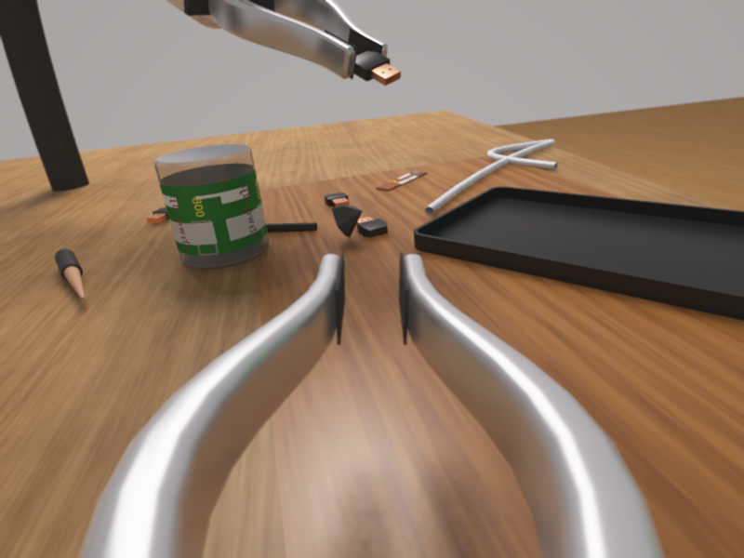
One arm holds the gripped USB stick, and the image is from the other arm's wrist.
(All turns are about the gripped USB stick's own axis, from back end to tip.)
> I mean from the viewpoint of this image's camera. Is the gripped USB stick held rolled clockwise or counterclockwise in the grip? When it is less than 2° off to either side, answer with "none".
Counterclockwise
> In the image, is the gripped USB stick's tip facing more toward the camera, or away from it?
Toward
